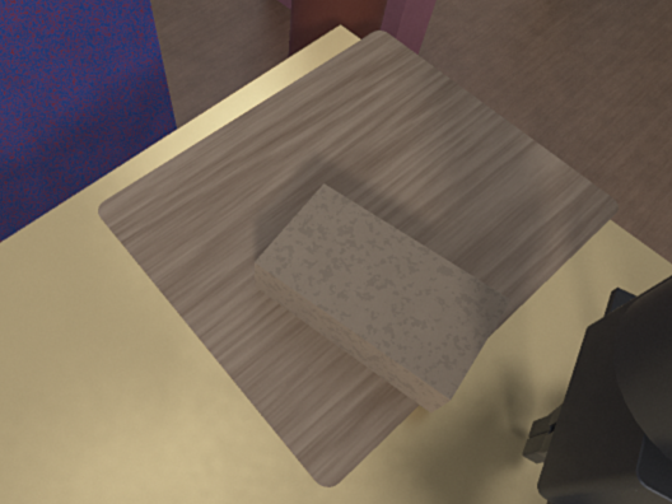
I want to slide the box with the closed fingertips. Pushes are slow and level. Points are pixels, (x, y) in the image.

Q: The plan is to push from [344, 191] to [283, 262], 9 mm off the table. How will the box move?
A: It slides, and turns counterclockwise by about 35° (seen from above).
